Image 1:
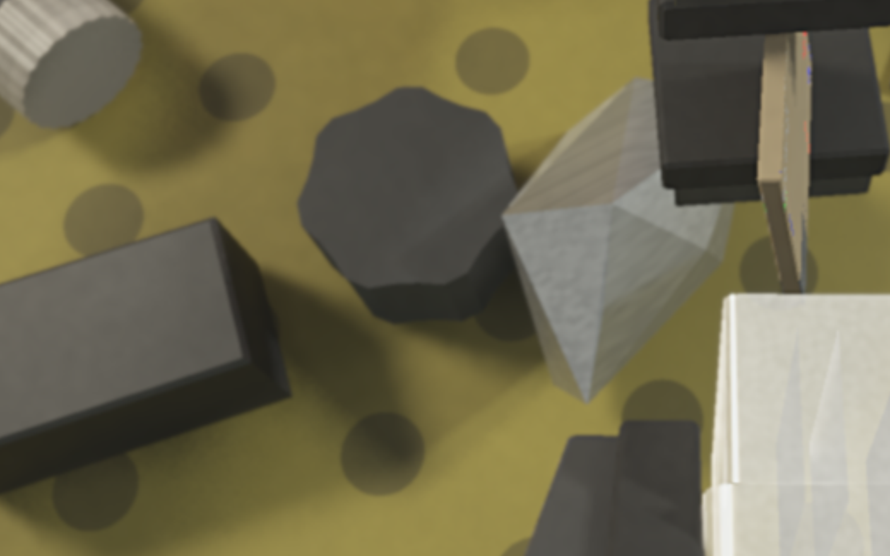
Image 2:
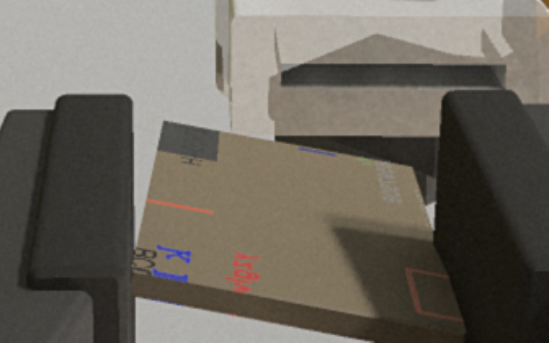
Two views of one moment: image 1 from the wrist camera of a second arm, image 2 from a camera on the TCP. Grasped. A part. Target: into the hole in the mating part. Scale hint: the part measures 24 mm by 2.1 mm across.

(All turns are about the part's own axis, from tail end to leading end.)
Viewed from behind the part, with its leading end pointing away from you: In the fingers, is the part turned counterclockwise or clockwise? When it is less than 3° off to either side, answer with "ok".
clockwise

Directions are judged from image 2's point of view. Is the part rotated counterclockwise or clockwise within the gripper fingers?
clockwise

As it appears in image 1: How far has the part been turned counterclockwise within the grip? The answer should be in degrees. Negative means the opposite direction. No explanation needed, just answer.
10

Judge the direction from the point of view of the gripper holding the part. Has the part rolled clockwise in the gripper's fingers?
yes
